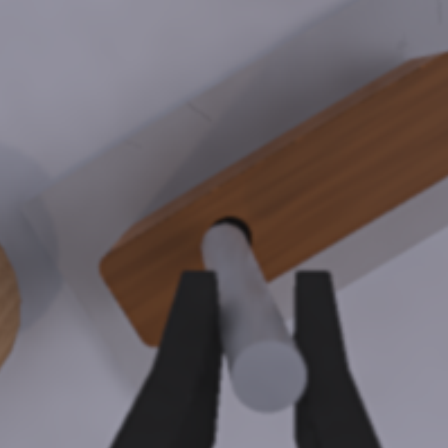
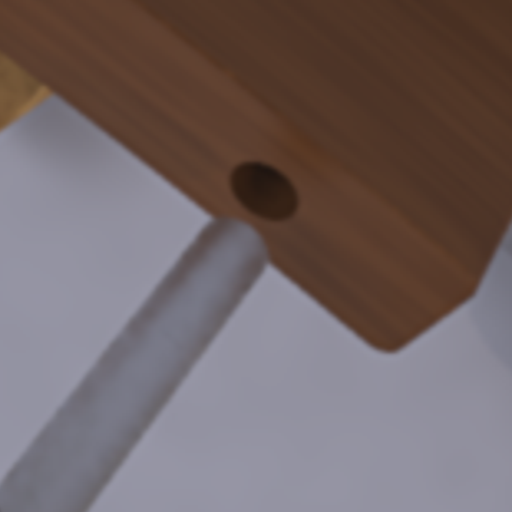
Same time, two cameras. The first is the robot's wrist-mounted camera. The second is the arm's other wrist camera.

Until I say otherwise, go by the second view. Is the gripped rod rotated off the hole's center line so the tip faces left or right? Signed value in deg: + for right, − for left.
3
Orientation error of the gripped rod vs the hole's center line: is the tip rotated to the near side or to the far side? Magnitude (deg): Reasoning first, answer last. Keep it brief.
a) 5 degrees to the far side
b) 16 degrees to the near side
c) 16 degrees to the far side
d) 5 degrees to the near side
Tip at (234, 248)
30 mm back along its center line: (102, 421)
If it were straight, that would be at (105, 440)
The difference has a component of 13.0 px to the near side
At about 5.38 px/mm, that's 13.0 / 5.38 = 2.4 mm
Its back end leans asin(2.4 / 30) = 5° that way, so its tip points to the far side
Answer: a
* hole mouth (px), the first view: (229, 238)
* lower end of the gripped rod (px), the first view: (224, 246)
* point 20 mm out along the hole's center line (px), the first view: (227, 254)
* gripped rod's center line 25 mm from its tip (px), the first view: (233, 274)
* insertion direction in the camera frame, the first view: [-0.06, -0.17, 0.98]
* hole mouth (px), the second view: (264, 191)
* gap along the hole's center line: 9.2 mm
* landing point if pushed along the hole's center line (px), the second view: (268, 197)
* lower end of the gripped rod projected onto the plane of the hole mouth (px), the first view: (225, 239)
